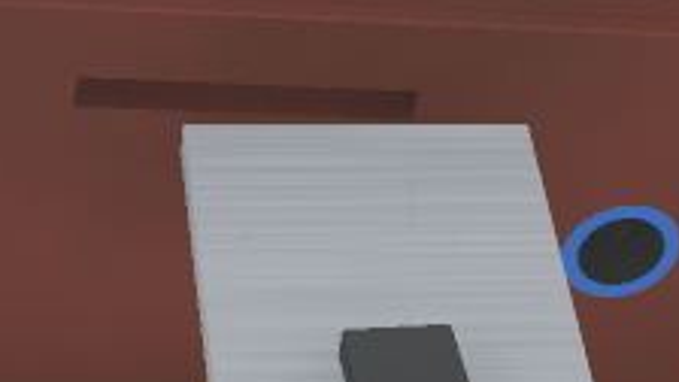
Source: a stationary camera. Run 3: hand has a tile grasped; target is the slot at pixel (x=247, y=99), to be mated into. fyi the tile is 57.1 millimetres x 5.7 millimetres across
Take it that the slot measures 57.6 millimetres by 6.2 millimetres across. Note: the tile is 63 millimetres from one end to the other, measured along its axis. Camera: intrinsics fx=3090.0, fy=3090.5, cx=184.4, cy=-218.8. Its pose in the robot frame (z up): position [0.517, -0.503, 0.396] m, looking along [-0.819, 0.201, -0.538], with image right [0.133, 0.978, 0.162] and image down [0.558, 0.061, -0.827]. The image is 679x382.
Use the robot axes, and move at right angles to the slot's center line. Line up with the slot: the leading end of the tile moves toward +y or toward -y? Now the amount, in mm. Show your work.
Move to the right ≈ -15.6 mm, along [0.00, 0.93, 0.37]
Move further from the camera ≈ -7.6 mm, along [0.00, 0.37, -0.93]
y: -15.6 × 0.93 + -7.6 × 0.37 = -17.3 mm
Final answer: -y, 17.3 mm
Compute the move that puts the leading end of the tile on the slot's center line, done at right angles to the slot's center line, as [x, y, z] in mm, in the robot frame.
[0.0, -17.3, 1.4]
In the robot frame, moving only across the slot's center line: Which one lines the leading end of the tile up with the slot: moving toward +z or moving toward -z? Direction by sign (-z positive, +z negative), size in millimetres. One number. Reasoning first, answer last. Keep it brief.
Move to the right ≈ -15.6 mm, along [0.00, 0.93, 0.37]
Move further from the camera ≈ -7.6 mm, along [0.00, 0.37, -0.93]
z: -15.6 × 0.37 + -7.6 × -0.93 = 1.3 mm
Final answer: -1.3
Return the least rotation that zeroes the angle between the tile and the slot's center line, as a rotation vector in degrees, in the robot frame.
[0, -2, 3]
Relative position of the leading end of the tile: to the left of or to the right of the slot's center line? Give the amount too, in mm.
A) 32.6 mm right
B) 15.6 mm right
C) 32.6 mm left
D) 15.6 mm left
B
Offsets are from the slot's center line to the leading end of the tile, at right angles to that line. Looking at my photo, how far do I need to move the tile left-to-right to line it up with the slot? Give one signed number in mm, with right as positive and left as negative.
-15.6 mm
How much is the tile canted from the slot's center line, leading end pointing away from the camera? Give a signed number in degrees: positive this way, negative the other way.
-1
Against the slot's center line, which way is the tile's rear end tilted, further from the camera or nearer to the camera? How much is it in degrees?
further, 1 degree
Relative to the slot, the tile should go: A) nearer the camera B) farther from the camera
A
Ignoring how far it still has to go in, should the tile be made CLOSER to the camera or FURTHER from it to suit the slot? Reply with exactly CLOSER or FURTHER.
CLOSER
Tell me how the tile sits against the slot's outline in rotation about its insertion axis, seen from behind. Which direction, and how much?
Counterclockwise, 5 degrees
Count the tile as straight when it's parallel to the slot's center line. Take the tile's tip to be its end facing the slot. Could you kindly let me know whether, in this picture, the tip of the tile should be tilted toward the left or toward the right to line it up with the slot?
The tip should be tilted toward the left.
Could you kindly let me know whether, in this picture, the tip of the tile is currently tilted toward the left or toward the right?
The tip is tilted toward the right.
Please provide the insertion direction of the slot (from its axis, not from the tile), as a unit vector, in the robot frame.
[-1.00, 0.00, 0.00]
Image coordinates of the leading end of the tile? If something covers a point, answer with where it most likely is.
[354, 136]
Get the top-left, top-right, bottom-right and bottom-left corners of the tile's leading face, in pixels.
[183, 123], [527, 123], [522, 149], [180, 149]
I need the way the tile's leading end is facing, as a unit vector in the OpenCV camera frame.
[-0.08, -0.59, 0.80]
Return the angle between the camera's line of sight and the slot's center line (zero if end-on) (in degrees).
41 degrees
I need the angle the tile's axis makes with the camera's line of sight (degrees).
43 degrees
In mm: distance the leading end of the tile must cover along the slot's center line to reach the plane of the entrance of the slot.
6.8 mm
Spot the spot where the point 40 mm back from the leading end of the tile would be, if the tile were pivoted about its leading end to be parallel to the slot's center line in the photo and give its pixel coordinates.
[400, 306]
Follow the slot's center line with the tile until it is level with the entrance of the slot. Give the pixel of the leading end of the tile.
[347, 109]
